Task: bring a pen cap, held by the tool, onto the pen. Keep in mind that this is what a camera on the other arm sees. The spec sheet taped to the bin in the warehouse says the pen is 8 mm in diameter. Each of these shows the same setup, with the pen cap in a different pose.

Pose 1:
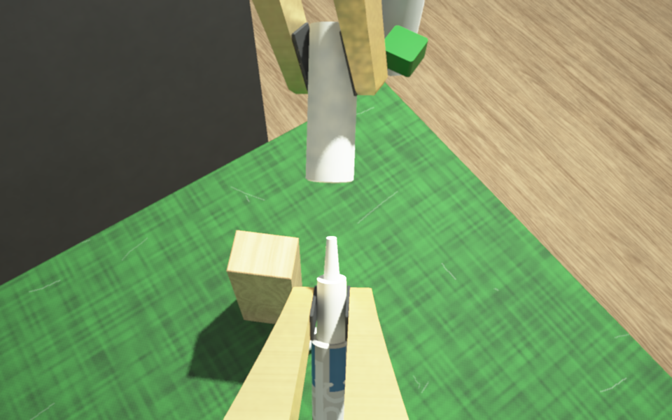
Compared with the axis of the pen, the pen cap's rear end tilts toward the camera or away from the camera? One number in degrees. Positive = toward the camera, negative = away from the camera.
-3
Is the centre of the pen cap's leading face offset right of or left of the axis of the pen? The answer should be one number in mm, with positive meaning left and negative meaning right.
0
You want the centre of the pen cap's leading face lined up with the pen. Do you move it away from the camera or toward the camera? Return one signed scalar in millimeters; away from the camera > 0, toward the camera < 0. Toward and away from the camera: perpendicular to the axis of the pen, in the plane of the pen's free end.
-3
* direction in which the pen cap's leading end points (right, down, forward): [-0.04, 0.98, 0.17]

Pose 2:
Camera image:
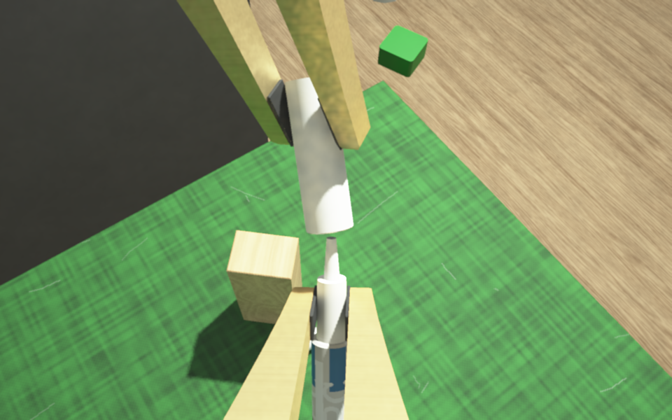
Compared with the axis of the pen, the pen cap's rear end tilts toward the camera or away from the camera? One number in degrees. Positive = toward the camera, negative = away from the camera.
-5
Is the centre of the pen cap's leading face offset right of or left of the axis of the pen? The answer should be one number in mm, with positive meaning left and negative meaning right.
0
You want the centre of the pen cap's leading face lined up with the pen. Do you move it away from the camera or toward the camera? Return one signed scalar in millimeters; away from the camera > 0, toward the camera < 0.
-2
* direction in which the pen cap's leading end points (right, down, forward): [0.13, 0.98, 0.15]
